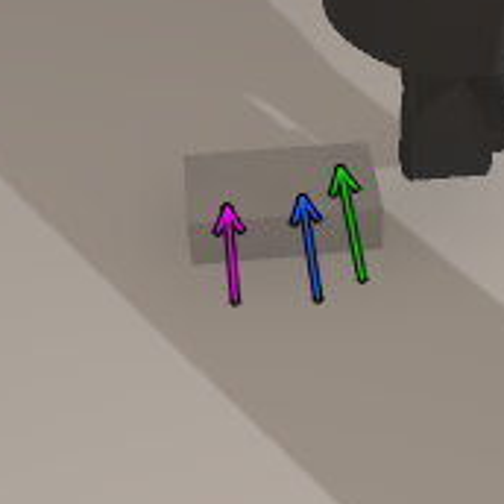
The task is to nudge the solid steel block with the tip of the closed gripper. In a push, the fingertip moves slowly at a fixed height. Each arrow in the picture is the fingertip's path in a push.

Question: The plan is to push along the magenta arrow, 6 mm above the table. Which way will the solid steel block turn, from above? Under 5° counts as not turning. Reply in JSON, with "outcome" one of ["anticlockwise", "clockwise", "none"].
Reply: {"outcome": "clockwise"}
